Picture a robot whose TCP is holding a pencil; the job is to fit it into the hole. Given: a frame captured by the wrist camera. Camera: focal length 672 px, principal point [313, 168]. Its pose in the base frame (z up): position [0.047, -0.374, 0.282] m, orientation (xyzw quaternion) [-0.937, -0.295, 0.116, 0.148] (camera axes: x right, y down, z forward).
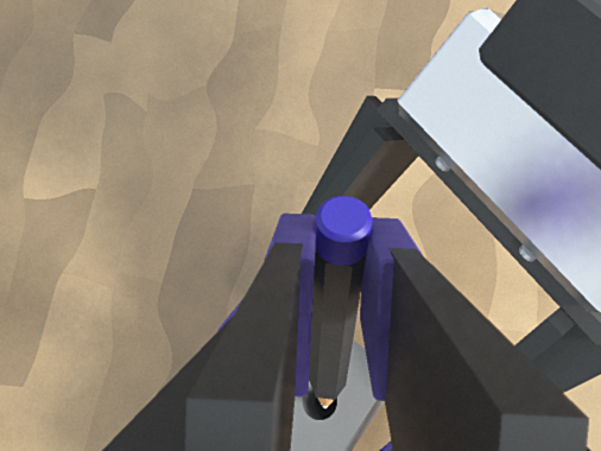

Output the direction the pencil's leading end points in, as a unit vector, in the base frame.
[0.07, -0.34, -0.94]
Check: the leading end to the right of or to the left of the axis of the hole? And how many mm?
right, 1.7 mm
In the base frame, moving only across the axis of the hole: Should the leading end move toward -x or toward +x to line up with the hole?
-x
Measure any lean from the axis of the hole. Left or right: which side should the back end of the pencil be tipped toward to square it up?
Left
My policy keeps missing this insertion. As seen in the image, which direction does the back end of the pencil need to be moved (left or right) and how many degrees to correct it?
Left, 8 degrees
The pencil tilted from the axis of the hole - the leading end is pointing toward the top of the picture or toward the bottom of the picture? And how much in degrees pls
down, 18 deg
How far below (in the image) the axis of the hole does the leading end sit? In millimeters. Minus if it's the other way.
1.5
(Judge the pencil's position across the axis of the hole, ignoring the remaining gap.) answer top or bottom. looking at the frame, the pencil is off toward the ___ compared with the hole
bottom
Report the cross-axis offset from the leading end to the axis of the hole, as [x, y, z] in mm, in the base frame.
[-2.3, 0.2, 0.0]
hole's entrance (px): [319, 401]
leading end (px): [324, 406]
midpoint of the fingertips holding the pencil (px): [338, 268]
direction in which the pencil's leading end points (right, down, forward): [-0.02, 0.62, 0.78]
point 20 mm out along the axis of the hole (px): [311, 399]
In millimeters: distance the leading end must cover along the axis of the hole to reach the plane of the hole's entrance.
Can't tell exactly when looking along the axis: roughly 0 to 18 mm. A side view would help.
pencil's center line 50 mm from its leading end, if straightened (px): [301, 403]
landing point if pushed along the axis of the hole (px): [325, 406]
